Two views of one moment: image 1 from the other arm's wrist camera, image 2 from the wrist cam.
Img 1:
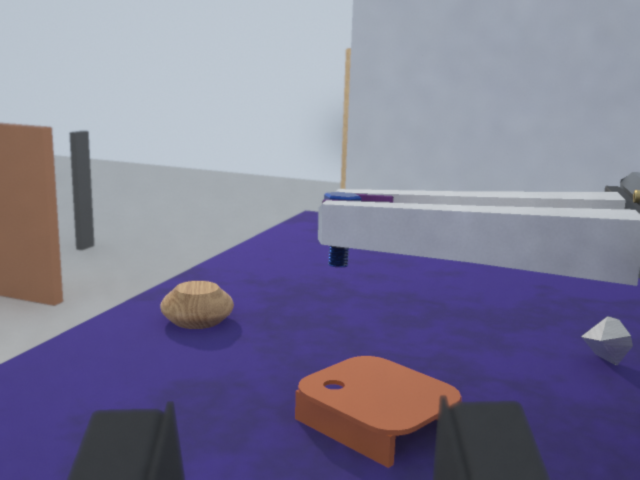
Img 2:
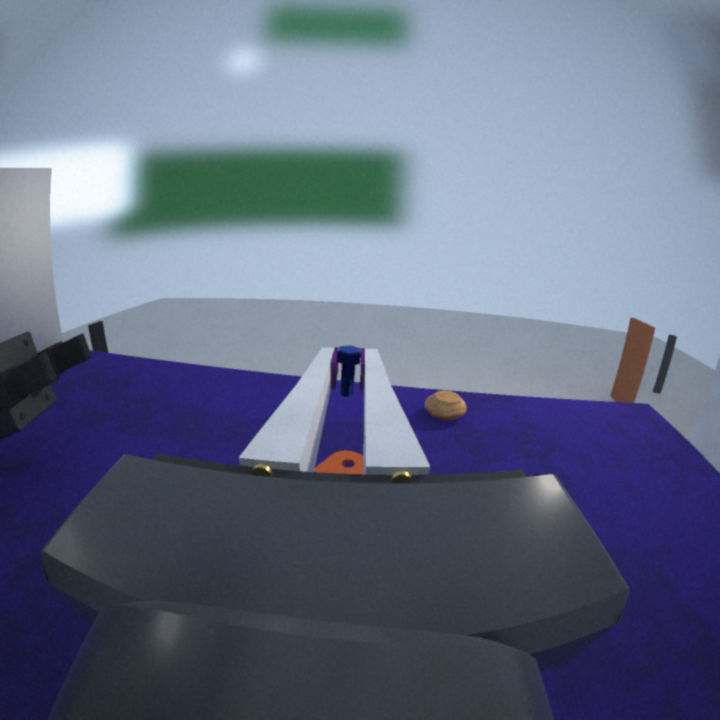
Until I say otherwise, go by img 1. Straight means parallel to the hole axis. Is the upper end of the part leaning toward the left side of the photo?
No
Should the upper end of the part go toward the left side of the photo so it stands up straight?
Yes
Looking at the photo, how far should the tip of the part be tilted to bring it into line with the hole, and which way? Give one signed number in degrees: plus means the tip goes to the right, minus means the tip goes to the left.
2°
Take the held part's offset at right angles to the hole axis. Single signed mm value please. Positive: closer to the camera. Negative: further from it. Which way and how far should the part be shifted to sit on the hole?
-1
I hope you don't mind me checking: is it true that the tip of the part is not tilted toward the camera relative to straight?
No
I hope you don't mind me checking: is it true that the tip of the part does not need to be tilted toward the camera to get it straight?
Yes
